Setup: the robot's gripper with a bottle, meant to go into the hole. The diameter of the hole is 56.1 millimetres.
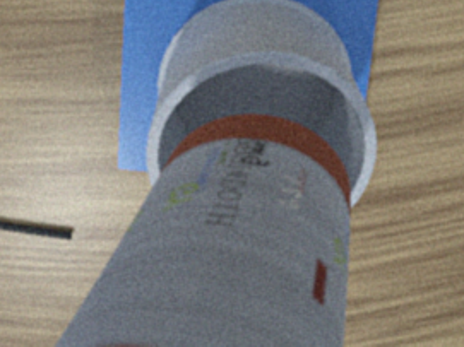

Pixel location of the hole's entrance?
(262, 158)
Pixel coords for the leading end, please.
(256, 192)
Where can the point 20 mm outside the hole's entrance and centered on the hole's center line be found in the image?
(265, 196)
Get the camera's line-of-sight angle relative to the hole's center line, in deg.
28°
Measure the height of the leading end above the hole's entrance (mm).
14.4 mm
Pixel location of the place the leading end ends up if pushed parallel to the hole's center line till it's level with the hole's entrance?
(254, 165)
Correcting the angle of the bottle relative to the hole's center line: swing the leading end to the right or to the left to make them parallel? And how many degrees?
left, 10°
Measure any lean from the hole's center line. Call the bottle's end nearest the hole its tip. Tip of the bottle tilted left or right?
Right
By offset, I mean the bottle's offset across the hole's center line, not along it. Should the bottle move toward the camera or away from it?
toward
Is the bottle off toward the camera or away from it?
away
